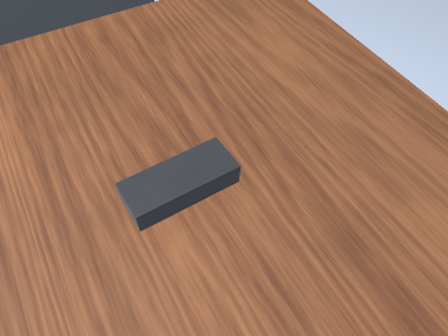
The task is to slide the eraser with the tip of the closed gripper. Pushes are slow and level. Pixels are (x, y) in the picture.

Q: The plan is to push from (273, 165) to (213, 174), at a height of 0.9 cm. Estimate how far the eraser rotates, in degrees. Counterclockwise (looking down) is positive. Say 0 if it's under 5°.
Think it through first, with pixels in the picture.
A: In the picture, it goes mostly left.
The center of mass is at (179, 182).
The push's line passes through the center of mass.
Pushing left, through the center of mass, slides it with almost no turn.
Answer: 0
